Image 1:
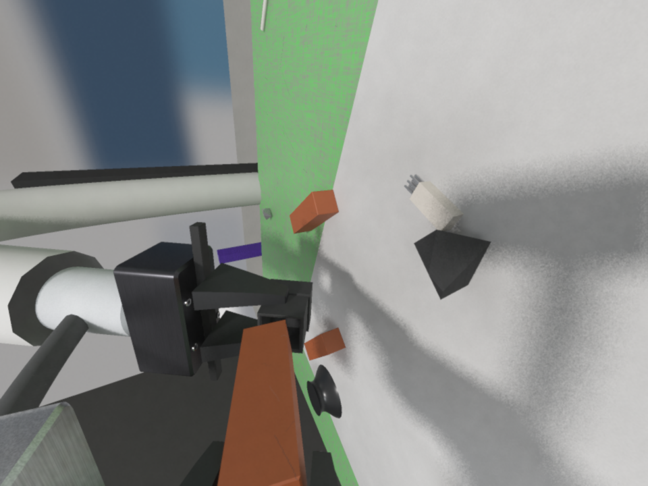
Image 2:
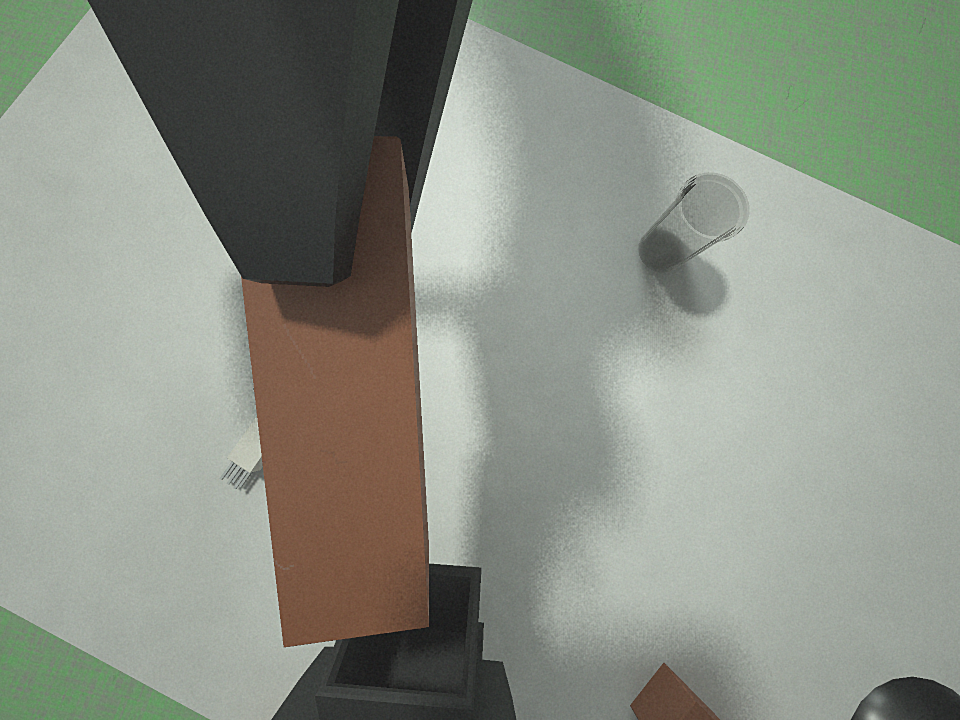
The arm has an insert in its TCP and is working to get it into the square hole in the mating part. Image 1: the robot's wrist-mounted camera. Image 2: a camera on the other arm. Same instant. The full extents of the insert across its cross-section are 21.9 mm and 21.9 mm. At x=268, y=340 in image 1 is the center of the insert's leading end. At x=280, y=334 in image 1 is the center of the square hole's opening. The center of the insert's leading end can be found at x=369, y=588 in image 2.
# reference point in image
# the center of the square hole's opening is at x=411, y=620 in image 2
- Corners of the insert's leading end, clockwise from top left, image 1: x=244, y=329, x=284, y=320, x=290, y=351, x=253, y=360
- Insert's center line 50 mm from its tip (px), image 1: x=267, y=430
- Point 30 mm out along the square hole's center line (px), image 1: x=267, y=376
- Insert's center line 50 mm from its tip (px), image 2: x=347, y=316
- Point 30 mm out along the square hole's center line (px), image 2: x=407, y=505
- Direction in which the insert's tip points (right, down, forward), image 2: [0.04, 0.99, 0.13]
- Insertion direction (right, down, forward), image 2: [-0.04, 0.93, 0.37]
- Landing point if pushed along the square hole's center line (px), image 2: x=373, y=635
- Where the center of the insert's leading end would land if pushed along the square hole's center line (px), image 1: x=274, y=324

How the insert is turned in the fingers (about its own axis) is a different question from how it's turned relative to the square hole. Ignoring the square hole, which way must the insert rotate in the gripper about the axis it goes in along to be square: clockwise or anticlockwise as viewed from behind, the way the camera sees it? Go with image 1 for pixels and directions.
clockwise

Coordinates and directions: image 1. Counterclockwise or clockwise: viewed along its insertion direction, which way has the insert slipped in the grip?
It has slipped counterclockwise in the grip.

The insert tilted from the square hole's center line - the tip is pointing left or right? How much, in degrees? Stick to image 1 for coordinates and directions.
Left, 12°

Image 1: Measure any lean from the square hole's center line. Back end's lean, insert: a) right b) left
a

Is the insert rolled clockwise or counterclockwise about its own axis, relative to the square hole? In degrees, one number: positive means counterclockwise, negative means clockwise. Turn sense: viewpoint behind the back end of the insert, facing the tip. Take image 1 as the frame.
11

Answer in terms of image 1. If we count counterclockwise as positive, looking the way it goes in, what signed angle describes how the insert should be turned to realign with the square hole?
-11°

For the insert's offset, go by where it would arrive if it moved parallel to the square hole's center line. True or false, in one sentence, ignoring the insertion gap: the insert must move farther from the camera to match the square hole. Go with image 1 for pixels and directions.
True, it must move farther from the camera.

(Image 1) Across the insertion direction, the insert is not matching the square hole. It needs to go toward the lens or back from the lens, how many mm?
Back from the lens, 6 mm.

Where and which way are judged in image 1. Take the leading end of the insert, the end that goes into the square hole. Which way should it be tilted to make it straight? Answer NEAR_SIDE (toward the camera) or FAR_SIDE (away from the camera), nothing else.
NEAR_SIDE

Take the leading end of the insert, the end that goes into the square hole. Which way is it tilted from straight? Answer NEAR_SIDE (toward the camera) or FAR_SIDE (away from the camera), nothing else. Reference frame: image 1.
FAR_SIDE
